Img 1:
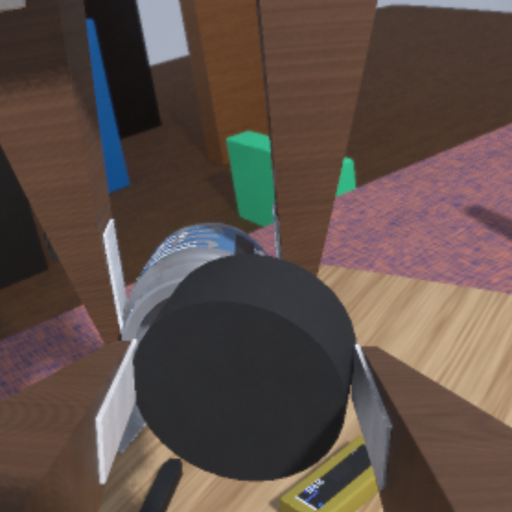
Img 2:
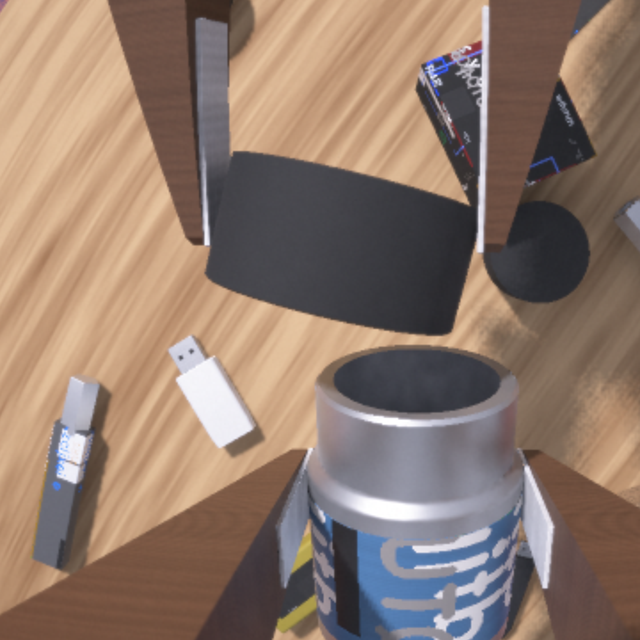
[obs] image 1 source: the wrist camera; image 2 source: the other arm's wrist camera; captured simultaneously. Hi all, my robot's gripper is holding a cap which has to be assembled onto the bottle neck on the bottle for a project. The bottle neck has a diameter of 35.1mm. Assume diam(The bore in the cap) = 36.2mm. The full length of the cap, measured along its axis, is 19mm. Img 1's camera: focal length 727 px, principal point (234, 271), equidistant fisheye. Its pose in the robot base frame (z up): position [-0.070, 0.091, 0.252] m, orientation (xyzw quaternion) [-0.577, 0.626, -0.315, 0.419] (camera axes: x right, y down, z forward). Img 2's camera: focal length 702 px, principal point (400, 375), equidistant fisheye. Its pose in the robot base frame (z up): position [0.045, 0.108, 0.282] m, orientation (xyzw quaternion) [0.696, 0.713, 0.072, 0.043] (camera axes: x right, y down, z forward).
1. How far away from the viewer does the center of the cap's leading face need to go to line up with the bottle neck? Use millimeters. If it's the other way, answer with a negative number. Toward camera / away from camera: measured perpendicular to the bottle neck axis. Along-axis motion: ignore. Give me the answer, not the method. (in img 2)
5.9
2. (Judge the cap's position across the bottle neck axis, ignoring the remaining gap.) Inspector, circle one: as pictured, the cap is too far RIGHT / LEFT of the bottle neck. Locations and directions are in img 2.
Left
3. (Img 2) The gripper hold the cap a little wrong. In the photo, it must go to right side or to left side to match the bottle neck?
Right side
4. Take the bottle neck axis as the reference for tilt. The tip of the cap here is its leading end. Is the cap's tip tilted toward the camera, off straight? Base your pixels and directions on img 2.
Yes.
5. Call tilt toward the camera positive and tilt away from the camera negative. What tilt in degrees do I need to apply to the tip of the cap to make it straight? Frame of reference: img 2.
-9.9°
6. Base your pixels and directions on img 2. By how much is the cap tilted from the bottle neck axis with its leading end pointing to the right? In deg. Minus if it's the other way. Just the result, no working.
-14.2
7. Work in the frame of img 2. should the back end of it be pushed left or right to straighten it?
left
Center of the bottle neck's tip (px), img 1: (197, 352)
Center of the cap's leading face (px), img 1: (258, 343)
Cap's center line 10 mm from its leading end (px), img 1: (246, 370)
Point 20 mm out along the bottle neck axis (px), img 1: (190, 388)
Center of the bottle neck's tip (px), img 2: (417, 377)
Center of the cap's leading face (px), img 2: (328, 300)
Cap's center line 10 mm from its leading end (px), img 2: (344, 238)
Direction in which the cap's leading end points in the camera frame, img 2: [-0.25, 0.95, 0.20]
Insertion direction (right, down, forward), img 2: [-0.01, 0.93, 0.38]
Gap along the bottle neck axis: 15.4 mm
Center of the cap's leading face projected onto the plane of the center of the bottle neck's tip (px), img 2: (331, 391)
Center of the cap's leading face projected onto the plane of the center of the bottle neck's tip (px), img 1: (257, 319)
